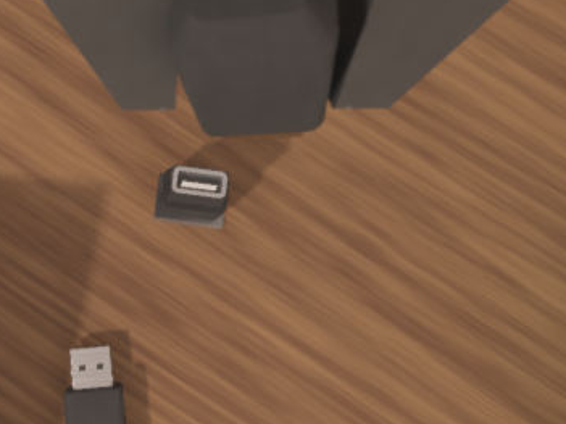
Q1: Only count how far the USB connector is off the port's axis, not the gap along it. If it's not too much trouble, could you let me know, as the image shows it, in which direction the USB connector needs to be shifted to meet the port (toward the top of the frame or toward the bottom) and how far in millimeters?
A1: Toward the top of the frame, 5.4 mm

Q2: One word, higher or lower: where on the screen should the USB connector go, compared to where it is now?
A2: higher

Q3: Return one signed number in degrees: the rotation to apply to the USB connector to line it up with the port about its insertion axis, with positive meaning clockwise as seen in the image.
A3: 8

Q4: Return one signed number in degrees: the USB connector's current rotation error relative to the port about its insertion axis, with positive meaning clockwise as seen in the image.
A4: -8

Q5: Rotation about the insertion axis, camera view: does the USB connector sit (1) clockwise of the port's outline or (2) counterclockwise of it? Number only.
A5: 2

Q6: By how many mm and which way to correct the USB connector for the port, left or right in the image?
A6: 2.7 mm left

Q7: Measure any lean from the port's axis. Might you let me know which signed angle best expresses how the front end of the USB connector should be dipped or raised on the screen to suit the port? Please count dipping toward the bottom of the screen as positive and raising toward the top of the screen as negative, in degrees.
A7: -2°

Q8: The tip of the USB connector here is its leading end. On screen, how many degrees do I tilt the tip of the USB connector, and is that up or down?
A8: 2°, up

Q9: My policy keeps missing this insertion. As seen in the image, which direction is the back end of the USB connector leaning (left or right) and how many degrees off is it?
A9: Left, 13 degrees
